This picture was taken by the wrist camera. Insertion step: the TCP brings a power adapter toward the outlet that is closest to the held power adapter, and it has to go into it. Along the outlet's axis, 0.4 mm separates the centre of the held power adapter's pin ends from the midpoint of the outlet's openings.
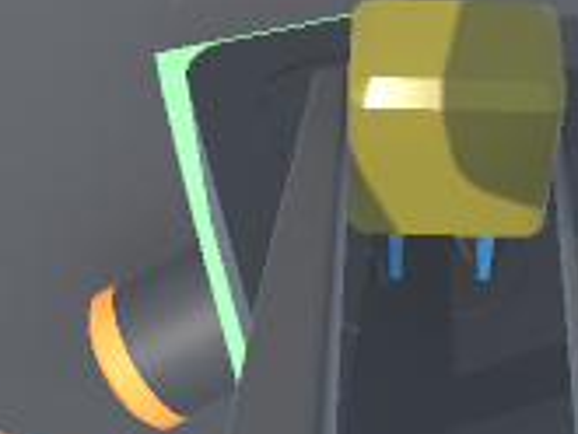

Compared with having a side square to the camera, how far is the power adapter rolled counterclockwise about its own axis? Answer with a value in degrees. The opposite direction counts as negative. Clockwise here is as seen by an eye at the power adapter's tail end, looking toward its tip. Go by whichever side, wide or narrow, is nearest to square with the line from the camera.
4.4

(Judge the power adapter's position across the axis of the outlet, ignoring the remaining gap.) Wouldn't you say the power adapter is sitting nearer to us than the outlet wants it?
Yes

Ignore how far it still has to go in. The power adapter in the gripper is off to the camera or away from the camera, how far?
To the camera, 2 mm.

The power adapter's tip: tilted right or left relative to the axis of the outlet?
left

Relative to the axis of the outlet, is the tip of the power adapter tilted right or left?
left

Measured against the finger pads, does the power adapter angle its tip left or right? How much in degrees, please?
left, 2.4°

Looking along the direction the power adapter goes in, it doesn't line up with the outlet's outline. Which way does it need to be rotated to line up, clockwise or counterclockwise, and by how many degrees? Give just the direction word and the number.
counterclockwise 18.1

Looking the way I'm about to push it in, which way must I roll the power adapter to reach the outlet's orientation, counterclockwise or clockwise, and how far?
Counterclockwise, 18.1°.

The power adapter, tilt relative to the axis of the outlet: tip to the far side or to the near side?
far side

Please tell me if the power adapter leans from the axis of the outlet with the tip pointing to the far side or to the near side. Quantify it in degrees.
far side, 1.6°
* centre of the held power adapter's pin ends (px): [438, 263]
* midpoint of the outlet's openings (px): [418, 256]
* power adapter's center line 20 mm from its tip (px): [446, 178]
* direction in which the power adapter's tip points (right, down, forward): [-0.04, 0.76, 0.64]
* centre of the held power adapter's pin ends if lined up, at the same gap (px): [418, 255]
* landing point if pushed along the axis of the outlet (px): [438, 265]
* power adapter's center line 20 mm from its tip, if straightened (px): [441, 175]
